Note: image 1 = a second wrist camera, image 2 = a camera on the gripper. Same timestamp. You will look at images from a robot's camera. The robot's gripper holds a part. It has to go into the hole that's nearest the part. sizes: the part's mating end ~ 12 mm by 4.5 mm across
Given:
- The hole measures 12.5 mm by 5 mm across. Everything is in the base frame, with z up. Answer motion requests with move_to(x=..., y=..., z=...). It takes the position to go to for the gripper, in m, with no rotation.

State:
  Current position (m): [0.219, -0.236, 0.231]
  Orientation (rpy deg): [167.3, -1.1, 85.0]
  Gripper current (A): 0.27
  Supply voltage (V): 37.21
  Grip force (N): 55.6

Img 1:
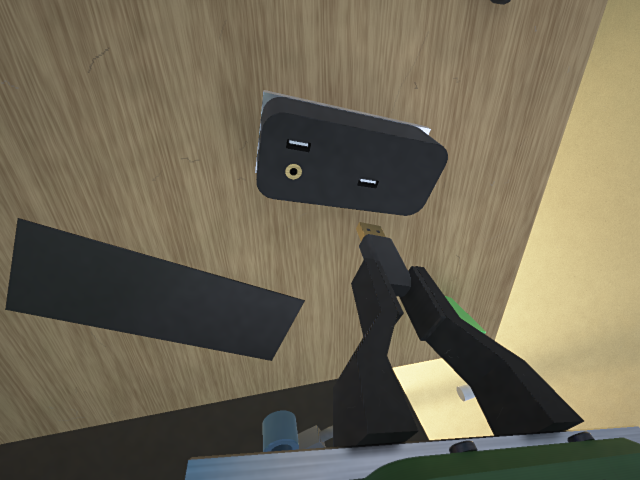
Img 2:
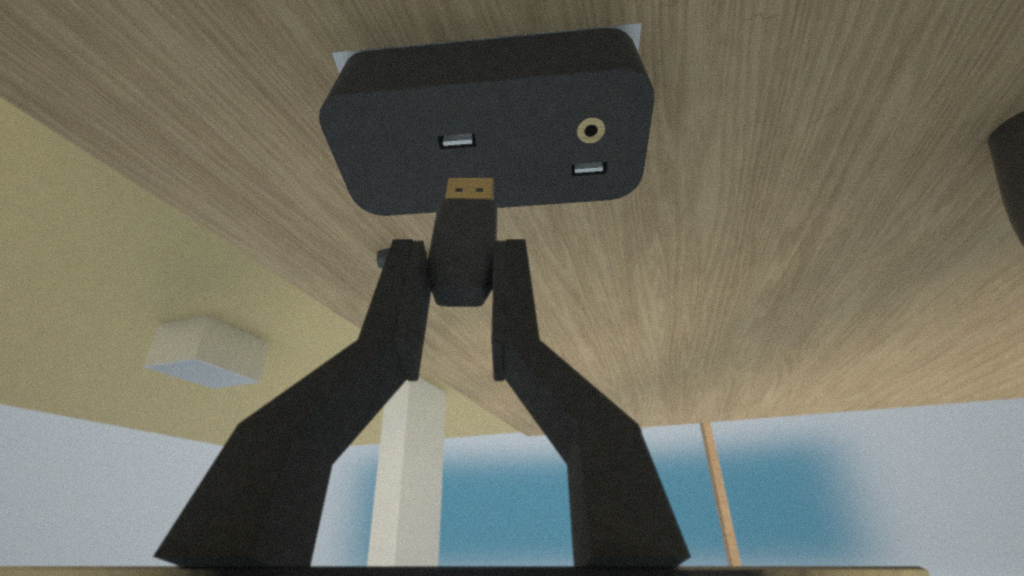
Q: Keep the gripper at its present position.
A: move_to(x=0.219, y=-0.236, z=0.231)
